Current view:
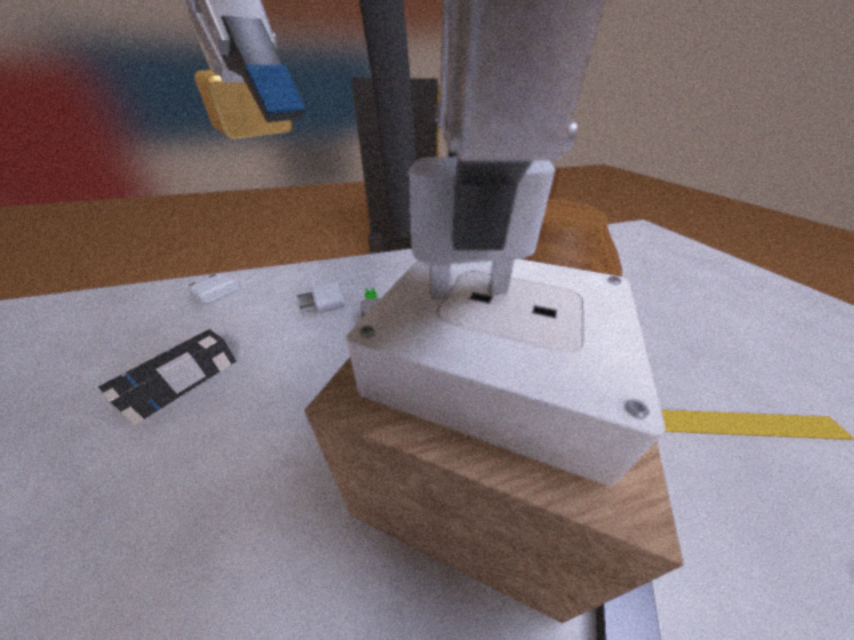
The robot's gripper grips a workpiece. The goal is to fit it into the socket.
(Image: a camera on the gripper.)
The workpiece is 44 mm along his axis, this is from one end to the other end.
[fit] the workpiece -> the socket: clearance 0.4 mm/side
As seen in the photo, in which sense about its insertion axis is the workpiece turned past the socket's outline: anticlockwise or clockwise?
anticlockwise
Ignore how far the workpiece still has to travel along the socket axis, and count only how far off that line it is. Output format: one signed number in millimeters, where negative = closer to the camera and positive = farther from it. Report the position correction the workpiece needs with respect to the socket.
-2
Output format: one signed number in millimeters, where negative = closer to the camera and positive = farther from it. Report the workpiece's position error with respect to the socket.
2
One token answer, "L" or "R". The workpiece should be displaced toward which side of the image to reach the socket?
R
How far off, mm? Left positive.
15 mm
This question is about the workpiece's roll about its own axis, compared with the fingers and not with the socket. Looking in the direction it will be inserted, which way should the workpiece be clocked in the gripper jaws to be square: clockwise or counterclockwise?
Clockwise
